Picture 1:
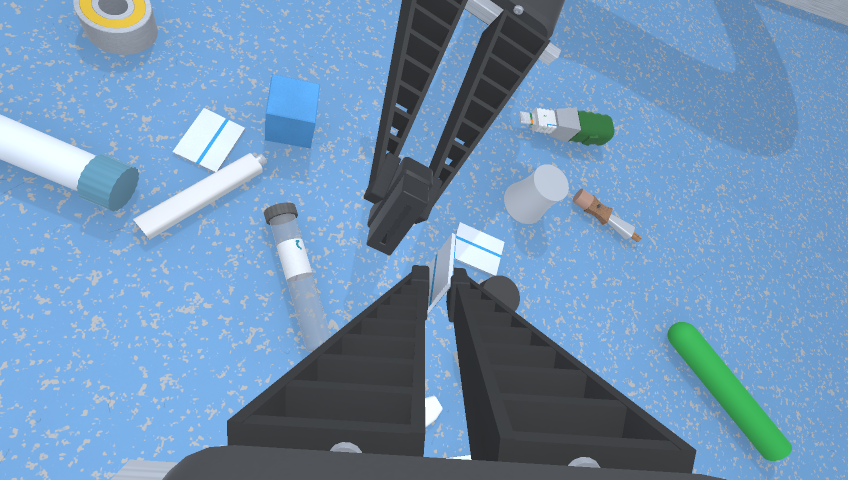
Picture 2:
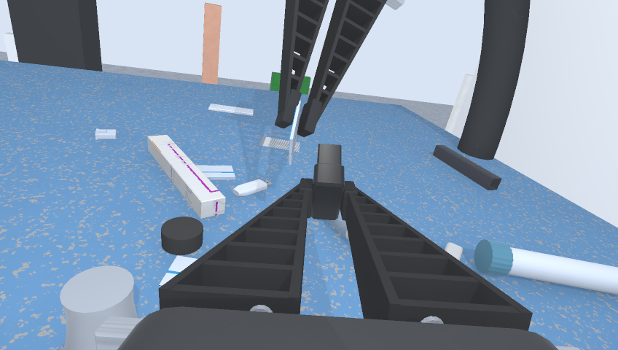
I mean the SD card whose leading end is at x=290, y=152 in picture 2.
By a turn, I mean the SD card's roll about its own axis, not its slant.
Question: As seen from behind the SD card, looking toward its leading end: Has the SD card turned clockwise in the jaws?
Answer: Yes
